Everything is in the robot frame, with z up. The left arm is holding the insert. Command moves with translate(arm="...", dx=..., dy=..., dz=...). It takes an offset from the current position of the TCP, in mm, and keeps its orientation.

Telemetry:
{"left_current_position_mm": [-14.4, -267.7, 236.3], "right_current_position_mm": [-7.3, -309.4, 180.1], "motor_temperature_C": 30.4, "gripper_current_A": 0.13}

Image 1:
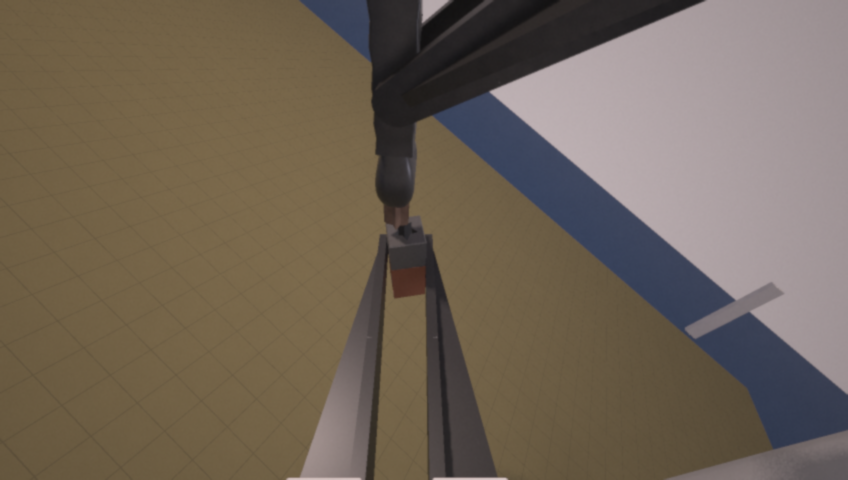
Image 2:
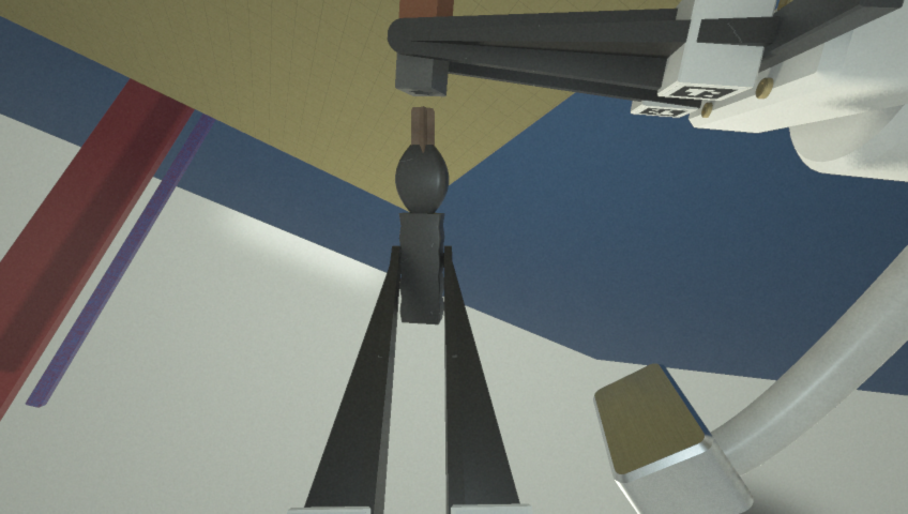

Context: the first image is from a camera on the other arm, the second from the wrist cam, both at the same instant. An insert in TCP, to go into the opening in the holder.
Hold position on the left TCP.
translate(arm="left", dx=0.0, dy=0.0, dz=0.0)
